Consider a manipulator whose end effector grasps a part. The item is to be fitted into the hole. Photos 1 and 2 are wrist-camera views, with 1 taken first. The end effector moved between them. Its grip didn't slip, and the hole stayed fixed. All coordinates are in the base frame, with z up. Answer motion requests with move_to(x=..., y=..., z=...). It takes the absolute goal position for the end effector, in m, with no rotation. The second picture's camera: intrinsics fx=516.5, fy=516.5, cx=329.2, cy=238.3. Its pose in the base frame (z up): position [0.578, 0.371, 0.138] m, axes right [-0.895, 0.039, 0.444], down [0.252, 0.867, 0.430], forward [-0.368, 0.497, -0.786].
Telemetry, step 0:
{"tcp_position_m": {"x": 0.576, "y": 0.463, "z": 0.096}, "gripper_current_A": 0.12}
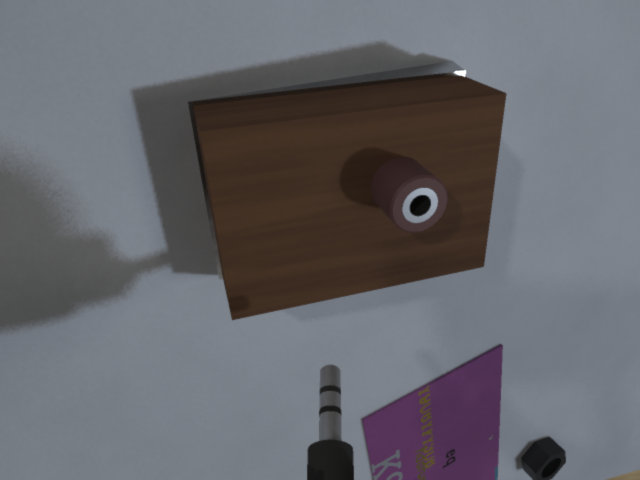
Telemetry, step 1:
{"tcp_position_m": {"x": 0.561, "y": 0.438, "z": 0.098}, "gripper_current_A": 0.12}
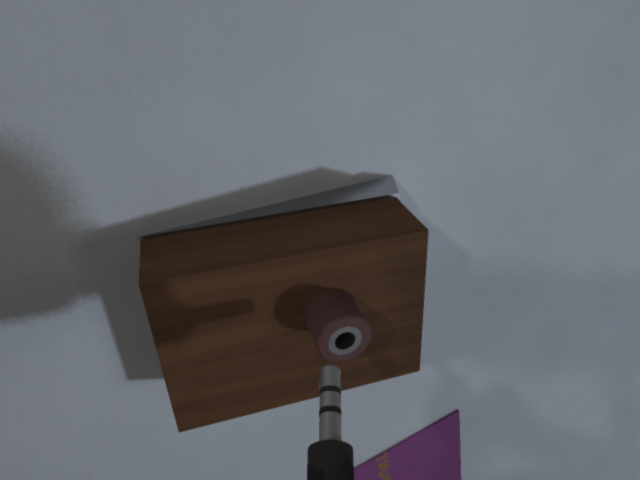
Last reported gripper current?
0.12 A
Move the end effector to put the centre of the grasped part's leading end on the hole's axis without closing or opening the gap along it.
move_to(x=0.556, y=0.439, z=0.099)
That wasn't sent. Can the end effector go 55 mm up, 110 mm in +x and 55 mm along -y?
move_to(x=0.671, y=0.383, z=0.153)
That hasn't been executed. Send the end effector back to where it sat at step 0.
move_to(x=0.576, y=0.463, z=0.096)
